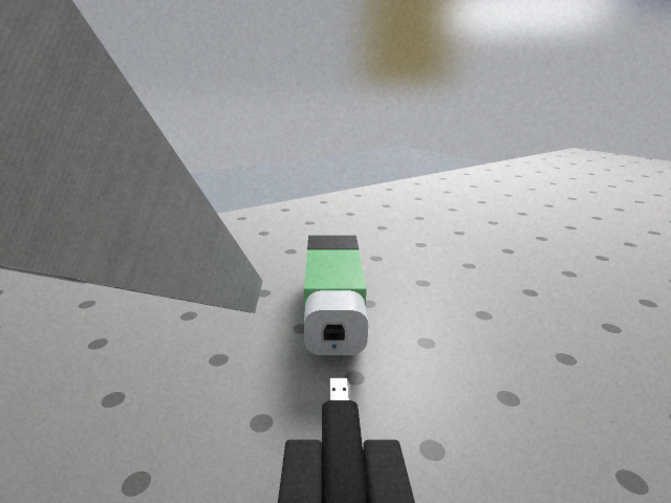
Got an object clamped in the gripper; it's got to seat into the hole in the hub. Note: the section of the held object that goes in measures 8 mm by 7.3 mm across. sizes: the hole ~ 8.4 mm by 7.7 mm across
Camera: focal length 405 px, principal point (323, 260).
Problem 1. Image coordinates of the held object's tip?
(338, 385)
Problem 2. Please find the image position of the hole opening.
(334, 332)
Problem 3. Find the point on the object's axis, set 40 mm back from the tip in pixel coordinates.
(344, 495)
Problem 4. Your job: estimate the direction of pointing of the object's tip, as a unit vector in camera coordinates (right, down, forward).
[-0.01, -0.42, 0.91]
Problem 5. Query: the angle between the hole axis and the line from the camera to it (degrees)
35°
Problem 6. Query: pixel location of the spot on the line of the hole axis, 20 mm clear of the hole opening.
(335, 365)
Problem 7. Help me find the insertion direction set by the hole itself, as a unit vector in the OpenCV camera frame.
[0.00, -0.42, 0.91]
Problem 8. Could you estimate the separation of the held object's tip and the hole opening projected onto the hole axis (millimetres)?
25.9 mm
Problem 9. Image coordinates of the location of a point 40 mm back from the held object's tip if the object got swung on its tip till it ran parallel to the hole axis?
(343, 496)
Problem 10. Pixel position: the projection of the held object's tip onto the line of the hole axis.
(336, 376)
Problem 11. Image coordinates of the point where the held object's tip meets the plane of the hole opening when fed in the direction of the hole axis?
(336, 340)
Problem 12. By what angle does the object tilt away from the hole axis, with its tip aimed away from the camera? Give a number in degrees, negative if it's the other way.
0
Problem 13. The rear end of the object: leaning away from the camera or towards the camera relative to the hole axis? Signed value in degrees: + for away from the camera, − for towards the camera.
0
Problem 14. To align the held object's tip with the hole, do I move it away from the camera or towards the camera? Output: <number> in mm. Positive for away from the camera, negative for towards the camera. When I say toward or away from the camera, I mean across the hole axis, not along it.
-4.1
